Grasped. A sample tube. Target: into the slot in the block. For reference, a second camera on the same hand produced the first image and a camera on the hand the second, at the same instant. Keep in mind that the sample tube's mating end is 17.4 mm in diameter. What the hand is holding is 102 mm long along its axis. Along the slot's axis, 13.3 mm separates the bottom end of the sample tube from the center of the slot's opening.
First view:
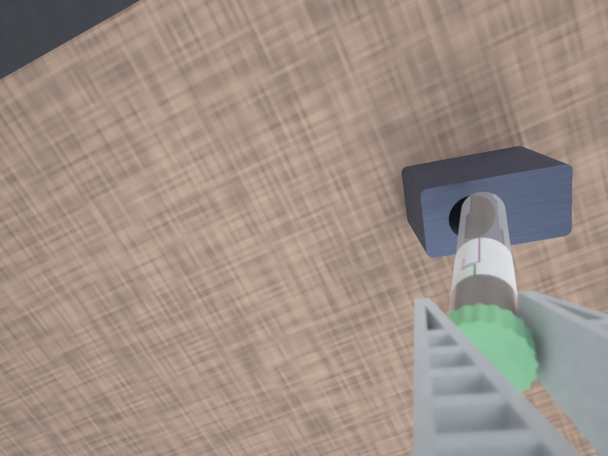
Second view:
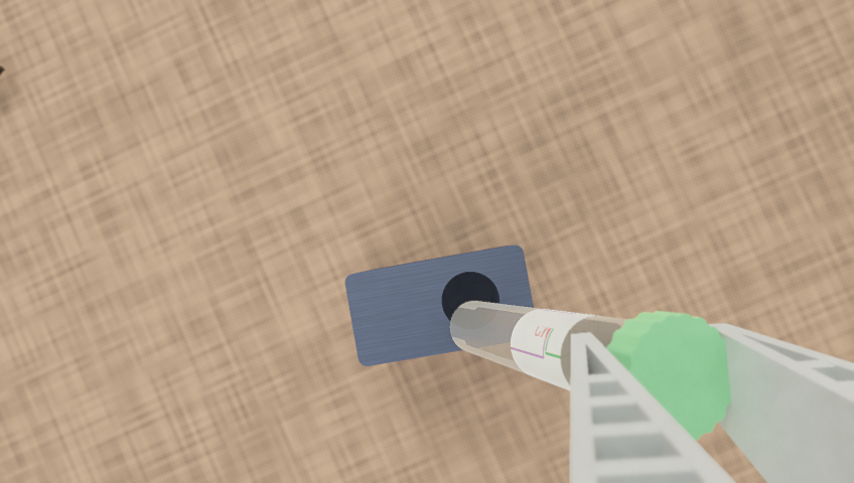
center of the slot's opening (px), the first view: [471, 217]
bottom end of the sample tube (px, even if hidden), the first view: [482, 210]
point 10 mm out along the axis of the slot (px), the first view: [479, 224]
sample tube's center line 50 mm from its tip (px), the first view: [483, 261]
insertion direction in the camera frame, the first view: [0.03, -0.35, 0.94]
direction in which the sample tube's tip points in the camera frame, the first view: [0.35, -0.37, 0.86]
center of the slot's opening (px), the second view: [470, 300]
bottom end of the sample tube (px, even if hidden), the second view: [473, 326]
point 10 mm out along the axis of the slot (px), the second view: [471, 303]
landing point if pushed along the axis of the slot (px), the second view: [472, 321]
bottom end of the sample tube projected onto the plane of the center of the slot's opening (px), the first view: [472, 201]
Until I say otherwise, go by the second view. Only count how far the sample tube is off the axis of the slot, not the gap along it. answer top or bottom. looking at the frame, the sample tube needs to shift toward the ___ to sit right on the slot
top
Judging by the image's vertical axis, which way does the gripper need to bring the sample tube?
Up
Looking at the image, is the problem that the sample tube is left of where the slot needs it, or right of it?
It's right of it.
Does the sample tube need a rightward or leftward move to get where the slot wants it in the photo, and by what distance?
Leftward, 0.7 mm
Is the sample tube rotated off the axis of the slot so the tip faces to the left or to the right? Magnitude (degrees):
left, 19 deg
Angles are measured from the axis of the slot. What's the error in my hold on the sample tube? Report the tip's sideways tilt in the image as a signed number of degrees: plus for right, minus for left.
-19°
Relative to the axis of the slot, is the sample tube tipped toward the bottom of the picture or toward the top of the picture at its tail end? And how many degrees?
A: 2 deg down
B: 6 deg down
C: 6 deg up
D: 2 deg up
D
